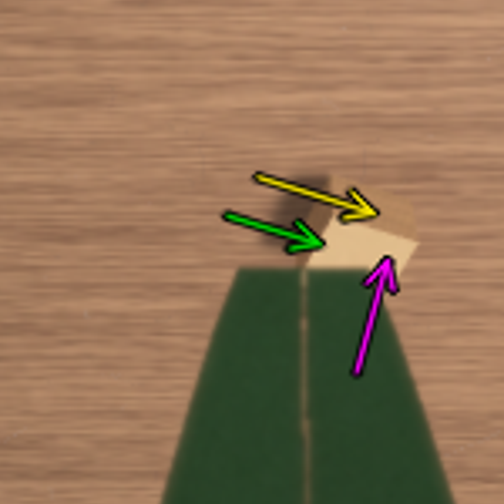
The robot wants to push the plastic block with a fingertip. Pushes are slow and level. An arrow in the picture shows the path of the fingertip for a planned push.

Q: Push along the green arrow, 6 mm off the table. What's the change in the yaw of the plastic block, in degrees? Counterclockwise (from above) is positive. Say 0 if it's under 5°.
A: 23
